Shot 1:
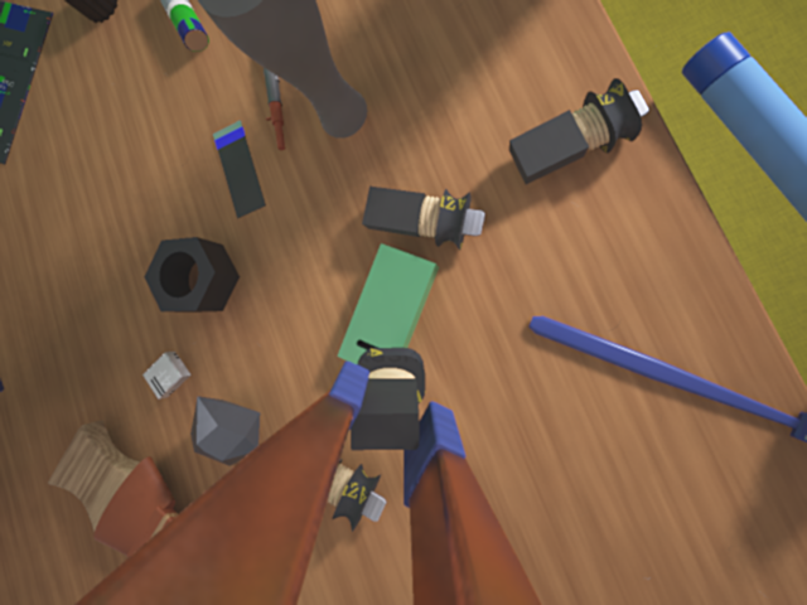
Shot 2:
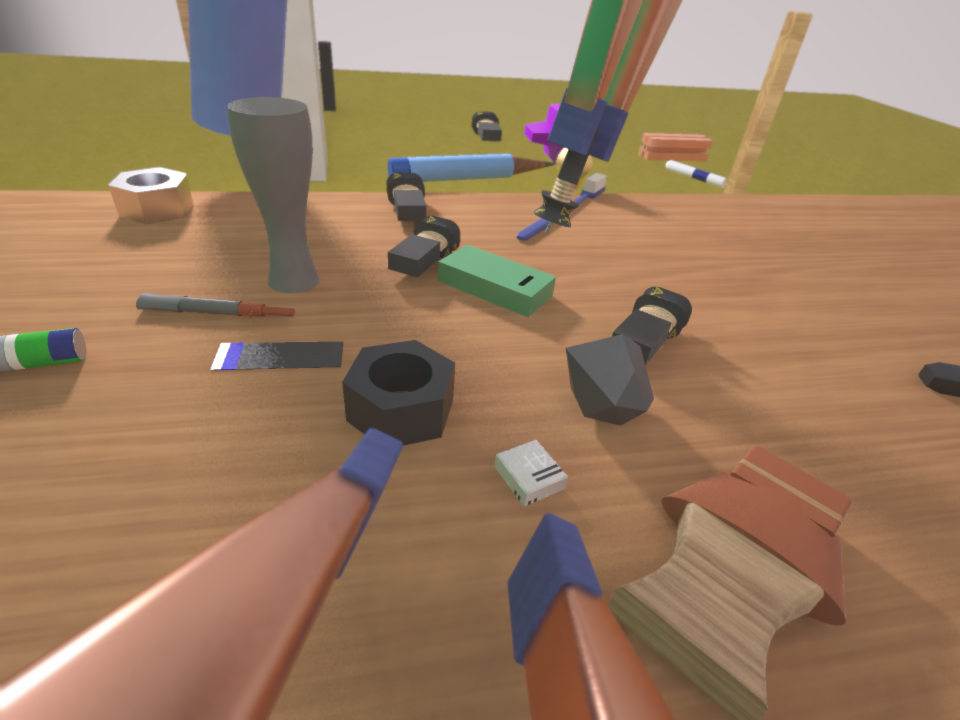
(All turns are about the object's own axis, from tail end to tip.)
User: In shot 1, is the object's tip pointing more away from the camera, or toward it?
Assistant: away
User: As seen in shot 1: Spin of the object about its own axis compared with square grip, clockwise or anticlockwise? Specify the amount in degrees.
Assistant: 27.2° anticlockwise
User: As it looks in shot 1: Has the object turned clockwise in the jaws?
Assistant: no
